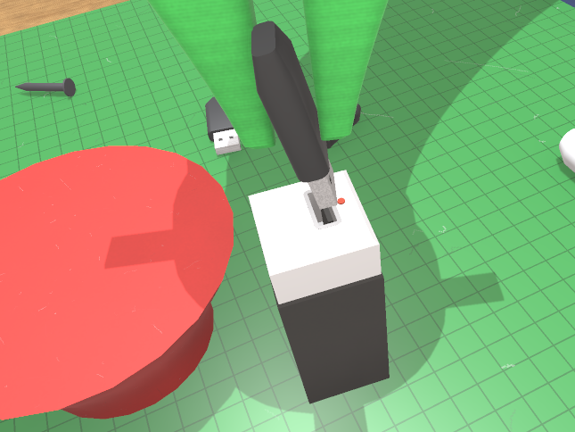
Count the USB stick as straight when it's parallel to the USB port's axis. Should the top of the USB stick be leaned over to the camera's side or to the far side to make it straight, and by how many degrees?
To the far side, 2 degrees.

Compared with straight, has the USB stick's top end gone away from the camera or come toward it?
Toward

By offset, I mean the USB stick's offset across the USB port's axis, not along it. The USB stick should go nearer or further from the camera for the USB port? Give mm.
Further, 1.1 mm.

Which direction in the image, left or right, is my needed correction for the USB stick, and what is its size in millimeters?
Left, 1.9 mm

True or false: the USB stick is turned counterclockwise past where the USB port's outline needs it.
False

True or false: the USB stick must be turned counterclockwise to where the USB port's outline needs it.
True

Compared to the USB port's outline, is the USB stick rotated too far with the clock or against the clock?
with

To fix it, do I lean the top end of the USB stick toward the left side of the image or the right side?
Right side

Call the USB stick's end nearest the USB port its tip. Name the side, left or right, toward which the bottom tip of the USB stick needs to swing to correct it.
left
